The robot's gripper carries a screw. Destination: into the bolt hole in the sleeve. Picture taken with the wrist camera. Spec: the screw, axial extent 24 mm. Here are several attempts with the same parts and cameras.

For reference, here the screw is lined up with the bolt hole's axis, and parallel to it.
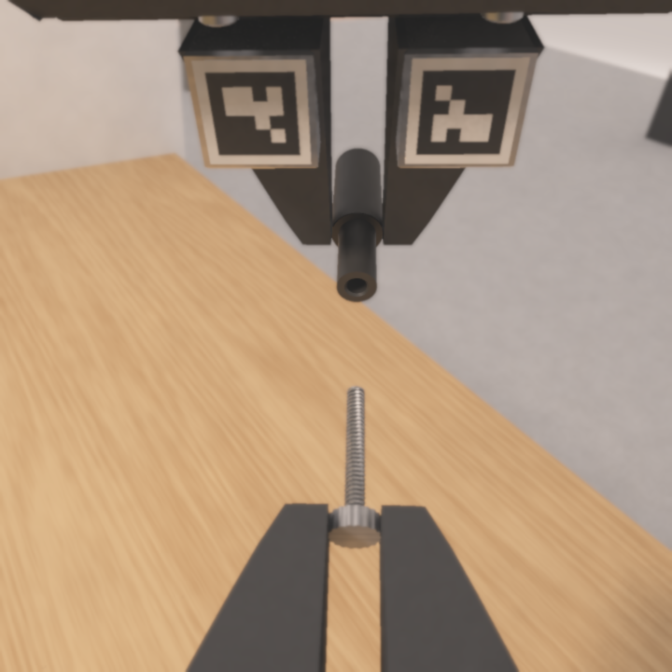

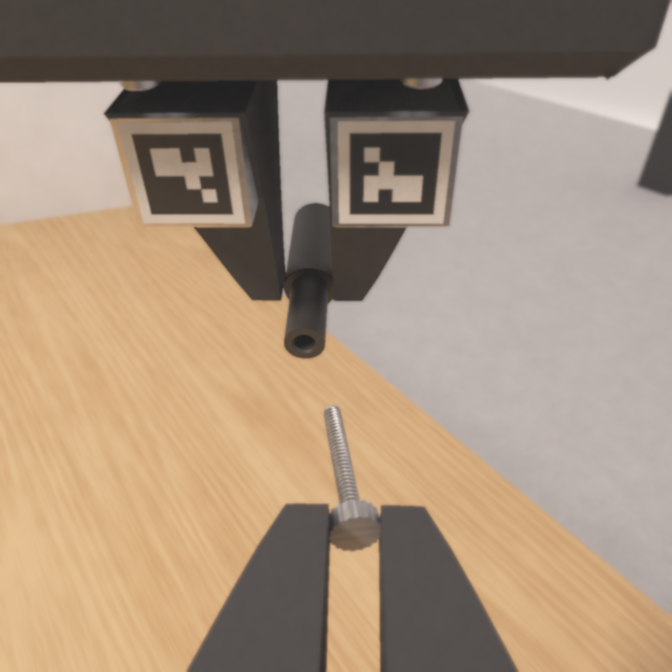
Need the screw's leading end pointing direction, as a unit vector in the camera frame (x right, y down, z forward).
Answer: [-0.13, -0.57, 0.81]
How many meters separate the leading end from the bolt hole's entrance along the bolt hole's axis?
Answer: 0.0158 m
